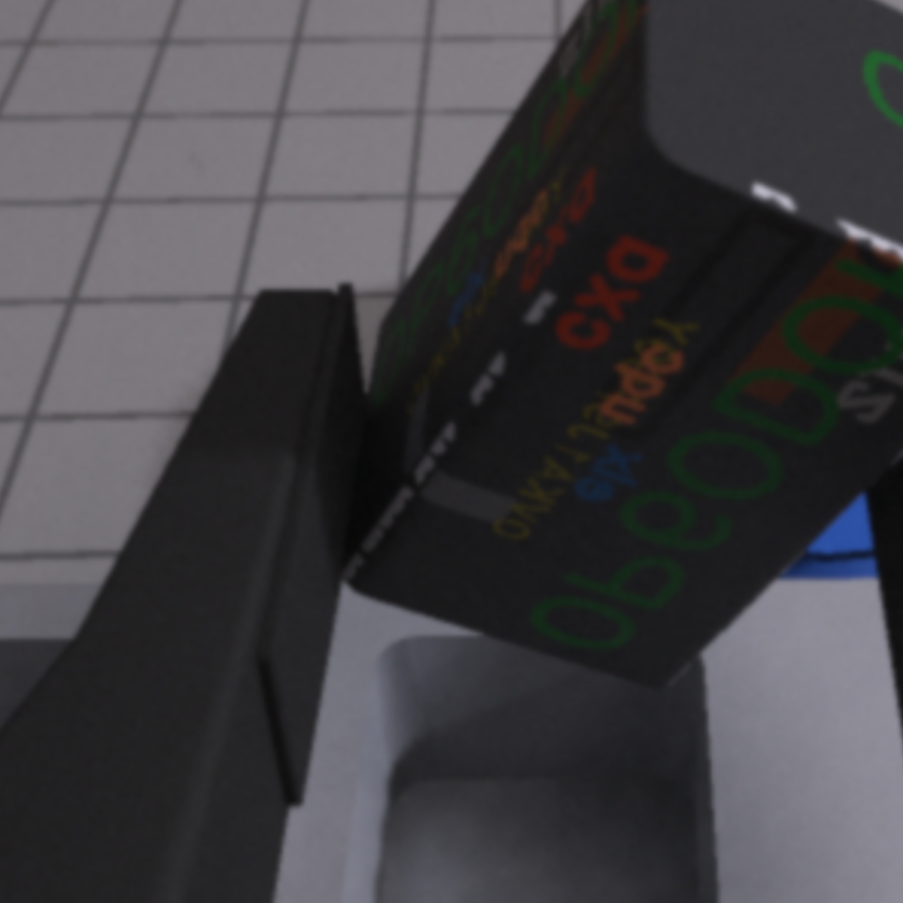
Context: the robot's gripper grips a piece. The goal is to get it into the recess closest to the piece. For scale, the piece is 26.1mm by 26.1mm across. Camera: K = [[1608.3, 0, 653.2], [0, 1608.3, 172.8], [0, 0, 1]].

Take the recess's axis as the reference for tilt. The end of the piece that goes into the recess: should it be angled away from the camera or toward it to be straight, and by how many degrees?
Toward the camera, 6°
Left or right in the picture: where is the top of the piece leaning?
Right
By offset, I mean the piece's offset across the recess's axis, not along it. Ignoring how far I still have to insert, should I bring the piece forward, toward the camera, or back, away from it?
I should bring it forward.
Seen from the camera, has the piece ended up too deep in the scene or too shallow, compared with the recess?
Too deep
